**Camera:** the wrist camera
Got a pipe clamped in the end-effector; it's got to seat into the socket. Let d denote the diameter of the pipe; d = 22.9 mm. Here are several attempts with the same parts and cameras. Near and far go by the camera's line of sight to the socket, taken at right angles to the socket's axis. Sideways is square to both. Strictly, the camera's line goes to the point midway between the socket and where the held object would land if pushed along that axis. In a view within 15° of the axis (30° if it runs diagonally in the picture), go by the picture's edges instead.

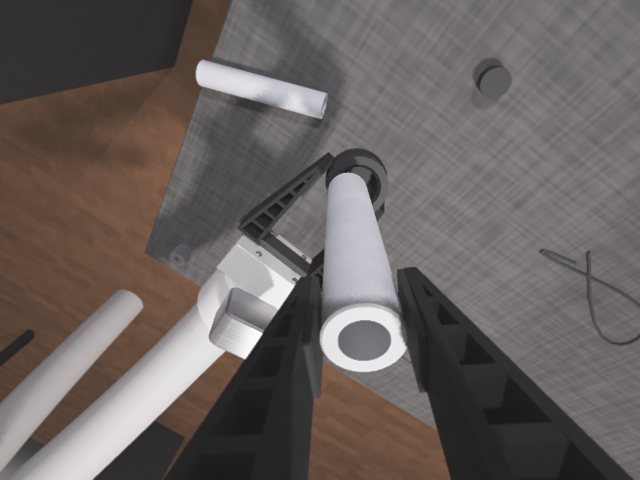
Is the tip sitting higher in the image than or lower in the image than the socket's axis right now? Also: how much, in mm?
higher, 0.3 mm

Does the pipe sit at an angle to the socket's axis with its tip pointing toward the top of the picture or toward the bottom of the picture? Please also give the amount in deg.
up, 3°

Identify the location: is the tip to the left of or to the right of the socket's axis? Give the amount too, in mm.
left, 6.3 mm
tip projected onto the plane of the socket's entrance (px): (347, 187)

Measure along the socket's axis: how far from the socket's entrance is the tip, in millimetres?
Can't tell exactly from nearly end-on: about 8 to 30 mm. A look from the side would help.

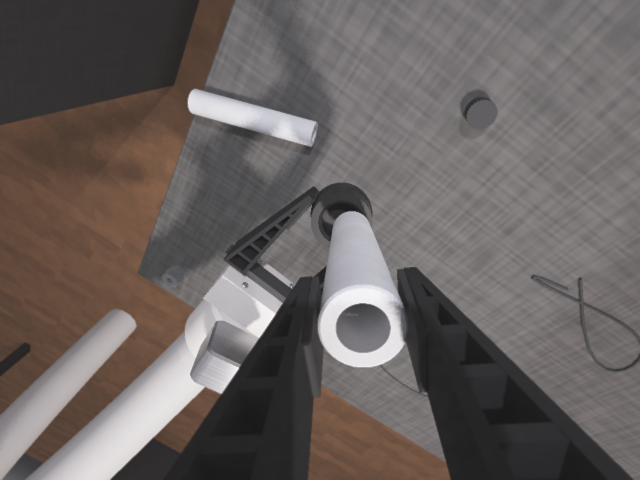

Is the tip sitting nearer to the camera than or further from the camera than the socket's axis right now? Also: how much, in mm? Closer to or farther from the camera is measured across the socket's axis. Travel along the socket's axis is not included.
further, 3.4 mm

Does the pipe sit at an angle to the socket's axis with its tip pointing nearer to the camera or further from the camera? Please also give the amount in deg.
further, 8°

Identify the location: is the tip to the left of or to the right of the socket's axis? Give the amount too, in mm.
right, 6.0 mm
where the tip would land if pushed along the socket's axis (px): (351, 227)
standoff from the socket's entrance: 4.0 mm

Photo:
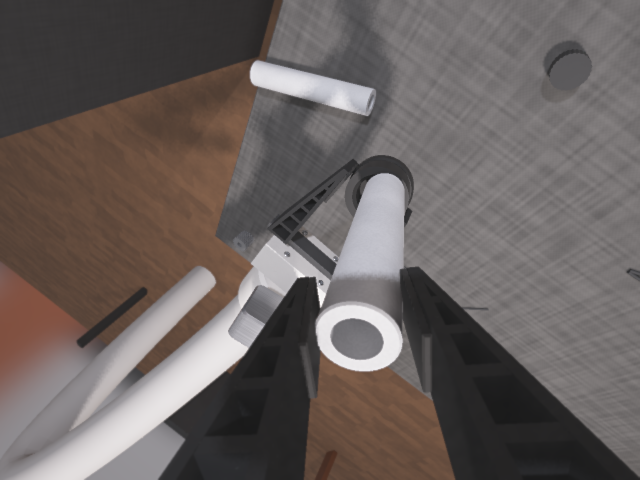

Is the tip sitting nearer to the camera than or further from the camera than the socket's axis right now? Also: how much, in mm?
nearer, 5.7 mm

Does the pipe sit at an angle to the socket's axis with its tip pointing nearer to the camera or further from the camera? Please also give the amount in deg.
further, 2°

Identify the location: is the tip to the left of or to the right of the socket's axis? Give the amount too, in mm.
right, 3.1 mm
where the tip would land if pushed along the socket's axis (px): (384, 191)
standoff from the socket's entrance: 1.7 mm

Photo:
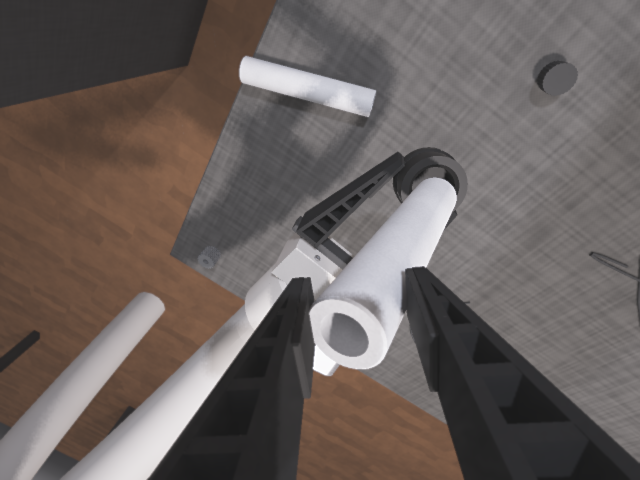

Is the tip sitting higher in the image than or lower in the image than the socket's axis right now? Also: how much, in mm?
lower, 2.1 mm

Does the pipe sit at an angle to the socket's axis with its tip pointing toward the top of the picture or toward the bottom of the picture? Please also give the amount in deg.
up, 2°

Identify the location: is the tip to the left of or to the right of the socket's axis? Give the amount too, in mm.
left, 2.5 mm
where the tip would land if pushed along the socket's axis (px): (429, 192)
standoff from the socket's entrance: 11.6 mm

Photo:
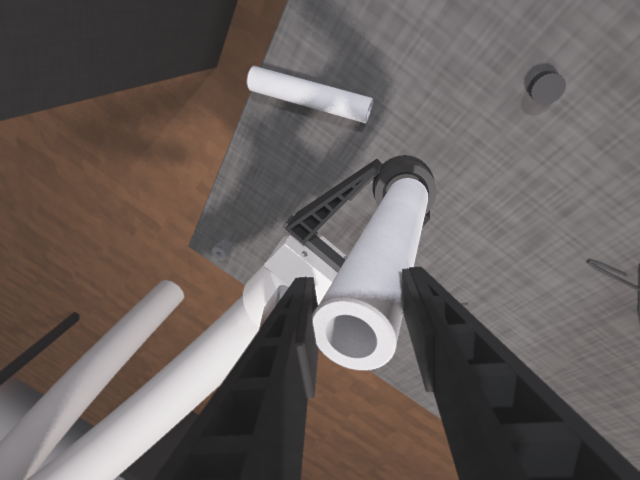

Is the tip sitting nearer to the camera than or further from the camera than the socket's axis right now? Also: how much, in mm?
nearer, 4.1 mm
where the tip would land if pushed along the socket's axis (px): (404, 188)
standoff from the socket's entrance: 21.4 mm

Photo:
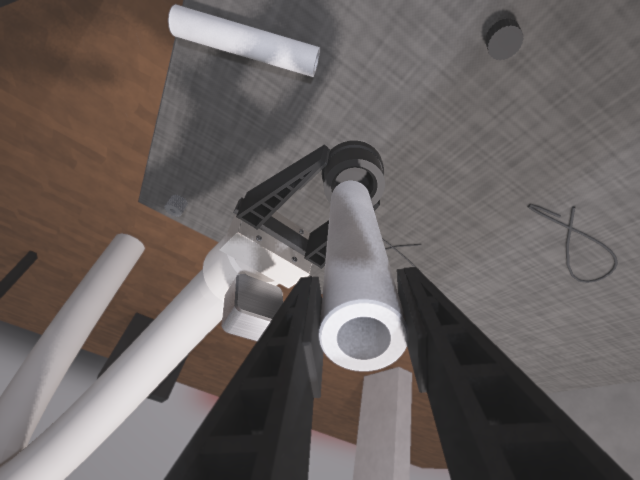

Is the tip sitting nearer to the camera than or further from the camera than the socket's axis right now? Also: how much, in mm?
0.0 mm

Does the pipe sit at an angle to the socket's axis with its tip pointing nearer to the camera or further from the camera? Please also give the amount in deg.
further, 16°

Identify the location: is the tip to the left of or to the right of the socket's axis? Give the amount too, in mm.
left, 3.1 mm
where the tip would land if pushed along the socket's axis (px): (349, 187)
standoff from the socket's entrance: 13.5 mm

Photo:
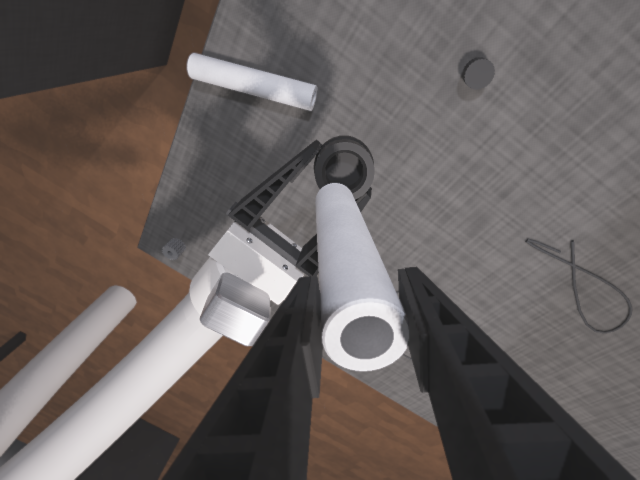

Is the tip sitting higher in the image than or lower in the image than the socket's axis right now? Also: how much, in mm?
lower, 12.9 mm

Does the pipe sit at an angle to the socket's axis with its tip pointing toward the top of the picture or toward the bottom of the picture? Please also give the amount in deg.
down, 1°

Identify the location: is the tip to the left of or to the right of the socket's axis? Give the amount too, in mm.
left, 6.0 mm
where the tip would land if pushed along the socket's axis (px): (334, 192)

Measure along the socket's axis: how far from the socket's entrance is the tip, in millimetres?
Can't tell exactly from nearly end-on: about 18 to 40 mm. A look from the side would help.
